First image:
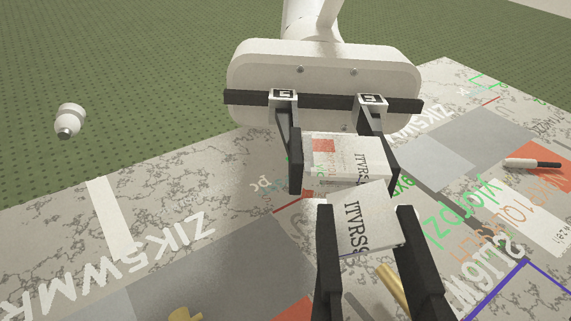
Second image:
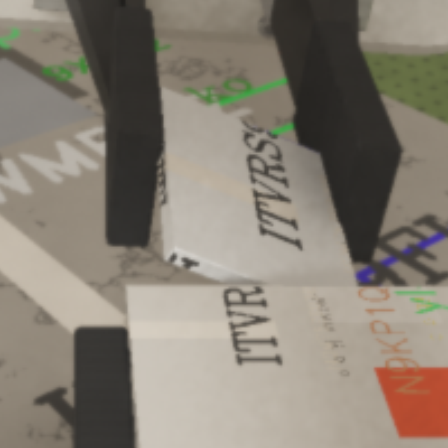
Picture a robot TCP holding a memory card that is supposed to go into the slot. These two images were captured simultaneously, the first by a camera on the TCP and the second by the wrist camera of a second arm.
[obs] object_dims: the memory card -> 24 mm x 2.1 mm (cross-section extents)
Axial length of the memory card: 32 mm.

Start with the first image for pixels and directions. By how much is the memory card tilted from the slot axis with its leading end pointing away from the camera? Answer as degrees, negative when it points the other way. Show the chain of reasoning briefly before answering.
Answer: If it were straight, the memory card would be seen about 48° from end-on
It's seen about 42° from end-on
Its back end leans 48 - 42 = 6° closer to the camera, so its leading end points farther from the camera
Answer: 6
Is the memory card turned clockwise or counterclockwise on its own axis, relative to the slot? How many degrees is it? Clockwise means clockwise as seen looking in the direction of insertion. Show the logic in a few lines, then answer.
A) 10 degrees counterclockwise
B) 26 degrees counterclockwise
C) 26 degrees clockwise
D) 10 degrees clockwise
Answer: Across its leading end, its midline runs from [326, 196] to [384, 180]
Matched to the slot, that would run from [325, 186] to [384, 190]
So it's rolled about 26° counterclockwise
Answer: B
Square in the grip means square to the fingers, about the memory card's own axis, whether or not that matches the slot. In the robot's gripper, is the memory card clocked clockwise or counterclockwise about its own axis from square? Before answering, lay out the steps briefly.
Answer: Across its leading end, its midline runs from [326, 196] to [384, 180]
Square in the fingers, that would run from [325, 187] to [384, 188]
So it's rolled about 22° counterclockwise
Answer: counterclockwise
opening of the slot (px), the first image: [348, 183]
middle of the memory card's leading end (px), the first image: [354, 188]
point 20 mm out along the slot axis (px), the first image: [356, 222]
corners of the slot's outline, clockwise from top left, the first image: [319, 180], [378, 182], [376, 186], [319, 184]
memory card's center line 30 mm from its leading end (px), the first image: [368, 247]
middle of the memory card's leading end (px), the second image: [267, 293]
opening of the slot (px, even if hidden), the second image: [290, 315]
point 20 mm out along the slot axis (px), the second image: [261, 214]
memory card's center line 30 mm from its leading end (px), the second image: [239, 134]
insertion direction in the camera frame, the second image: [-0.03, 0.50, -0.87]
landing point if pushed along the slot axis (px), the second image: [272, 310]
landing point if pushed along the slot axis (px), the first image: [353, 182]
